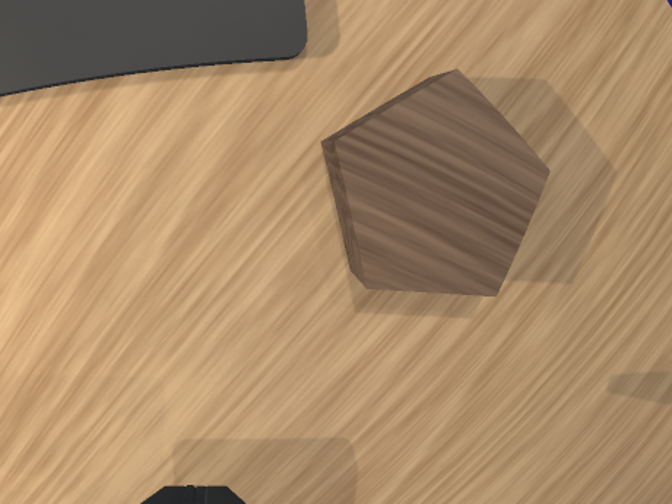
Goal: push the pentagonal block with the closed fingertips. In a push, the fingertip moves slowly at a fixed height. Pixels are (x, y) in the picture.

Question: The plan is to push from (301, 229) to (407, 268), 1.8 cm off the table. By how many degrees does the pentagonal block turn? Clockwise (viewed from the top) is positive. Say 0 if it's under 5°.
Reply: -35
